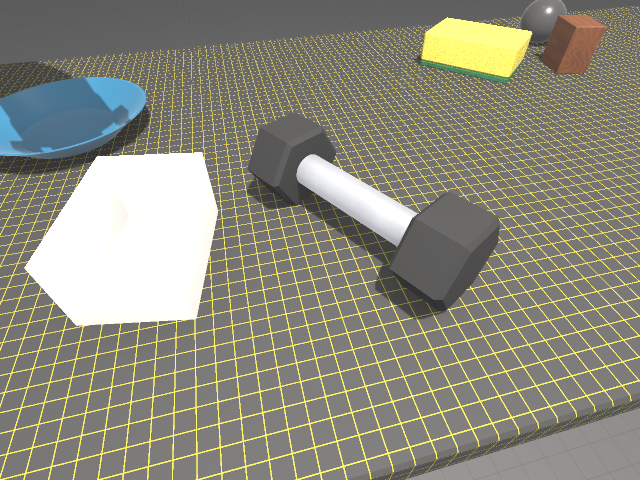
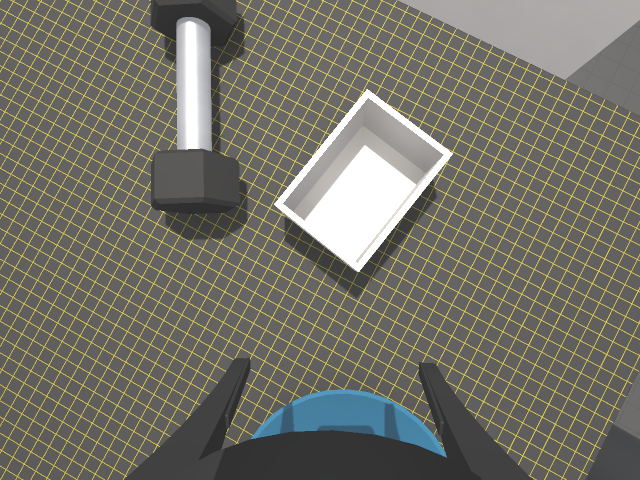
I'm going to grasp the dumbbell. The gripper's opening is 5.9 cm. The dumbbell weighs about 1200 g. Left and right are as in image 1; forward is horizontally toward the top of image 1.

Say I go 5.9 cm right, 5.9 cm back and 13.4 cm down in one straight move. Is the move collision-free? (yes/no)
no
